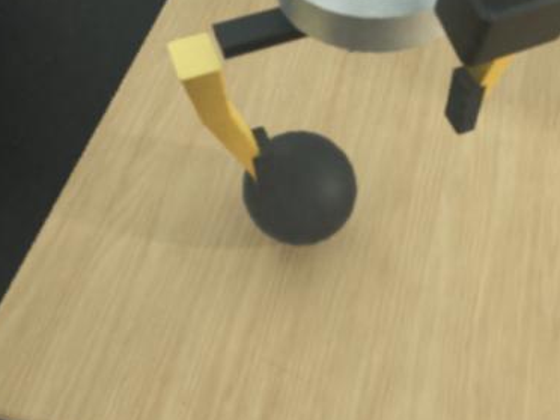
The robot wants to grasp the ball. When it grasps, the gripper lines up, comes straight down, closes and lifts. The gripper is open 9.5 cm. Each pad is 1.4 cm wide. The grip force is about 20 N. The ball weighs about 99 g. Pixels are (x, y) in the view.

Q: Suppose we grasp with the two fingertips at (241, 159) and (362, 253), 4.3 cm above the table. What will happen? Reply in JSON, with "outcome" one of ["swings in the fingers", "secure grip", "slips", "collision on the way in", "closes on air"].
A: {"outcome": "secure grip"}
